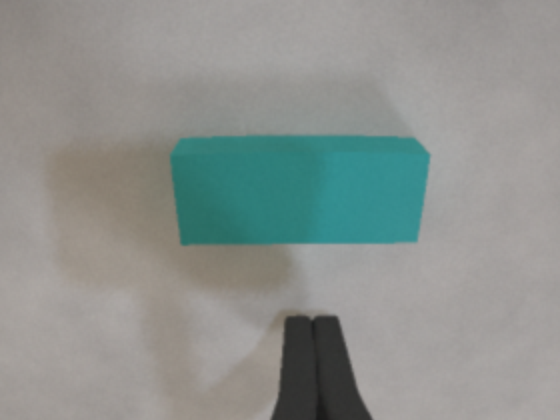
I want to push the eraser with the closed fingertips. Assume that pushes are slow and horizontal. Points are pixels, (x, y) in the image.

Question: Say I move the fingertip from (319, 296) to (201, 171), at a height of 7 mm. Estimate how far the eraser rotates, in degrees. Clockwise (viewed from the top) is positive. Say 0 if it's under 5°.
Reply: 32
